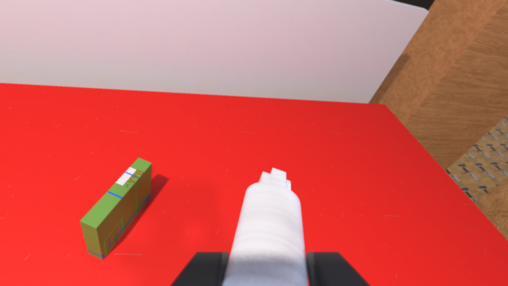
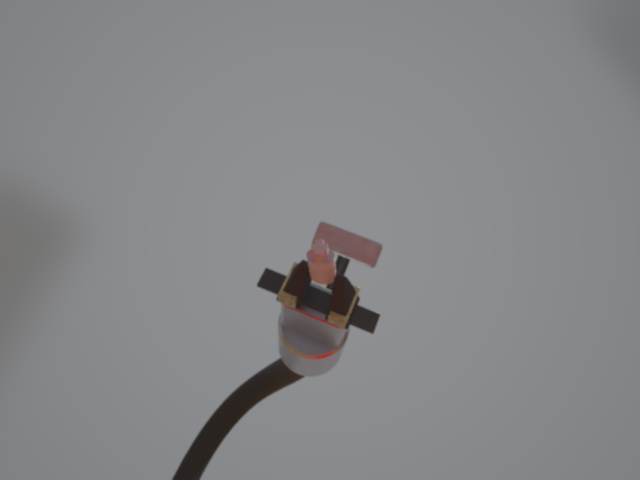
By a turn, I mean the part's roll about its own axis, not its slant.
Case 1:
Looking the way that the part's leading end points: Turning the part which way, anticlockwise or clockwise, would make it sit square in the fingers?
anticlockwise
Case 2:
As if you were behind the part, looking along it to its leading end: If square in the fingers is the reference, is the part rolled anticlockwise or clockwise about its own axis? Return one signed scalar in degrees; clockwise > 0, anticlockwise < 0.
18.8
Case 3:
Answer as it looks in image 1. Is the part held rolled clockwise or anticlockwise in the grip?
clockwise
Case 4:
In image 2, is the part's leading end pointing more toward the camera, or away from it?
toward
